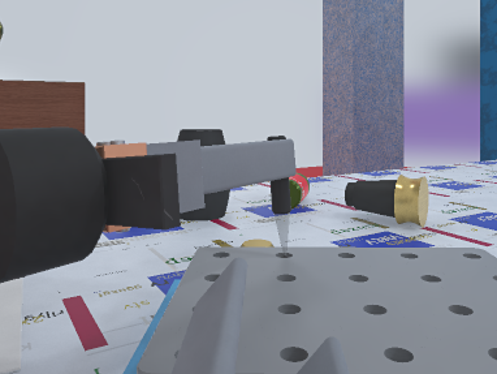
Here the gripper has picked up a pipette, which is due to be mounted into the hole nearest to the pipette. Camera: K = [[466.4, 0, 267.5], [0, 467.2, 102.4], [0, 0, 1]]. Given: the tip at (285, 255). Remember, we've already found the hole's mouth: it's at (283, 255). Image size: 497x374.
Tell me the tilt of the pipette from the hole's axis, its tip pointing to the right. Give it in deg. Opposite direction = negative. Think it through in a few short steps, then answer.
Tip at (285, 255)
50 mm back along its center line: (278, 162)
If it were straight, that would be at (285, 162)
The difference has a component of 7.3 px to the left
At about 1.85 px/mm, that's 7.3 / 1.85 = 3.9 mm
Its back end leans asin(3.9 / 50) = 4° that way, so its tip points to the right
=> 4
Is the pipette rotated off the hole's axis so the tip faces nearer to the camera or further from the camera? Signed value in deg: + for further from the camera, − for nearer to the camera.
-3
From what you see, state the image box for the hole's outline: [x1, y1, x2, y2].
[275, 252, 292, 257]
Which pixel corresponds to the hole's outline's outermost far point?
(283, 252)
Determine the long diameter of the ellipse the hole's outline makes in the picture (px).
17
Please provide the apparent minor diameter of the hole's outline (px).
5
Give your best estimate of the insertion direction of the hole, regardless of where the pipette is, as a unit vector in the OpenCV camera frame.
[0.00, 1.00, -0.01]
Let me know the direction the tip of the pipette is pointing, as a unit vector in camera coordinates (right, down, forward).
[0.07, 1.00, -0.07]
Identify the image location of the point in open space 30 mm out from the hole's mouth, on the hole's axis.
(284, 199)
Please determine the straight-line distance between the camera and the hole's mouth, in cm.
26.7 cm
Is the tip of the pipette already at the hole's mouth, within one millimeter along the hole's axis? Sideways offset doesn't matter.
yes
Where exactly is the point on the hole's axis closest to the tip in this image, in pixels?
(283, 253)
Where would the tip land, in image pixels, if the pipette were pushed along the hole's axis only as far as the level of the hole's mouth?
(285, 257)
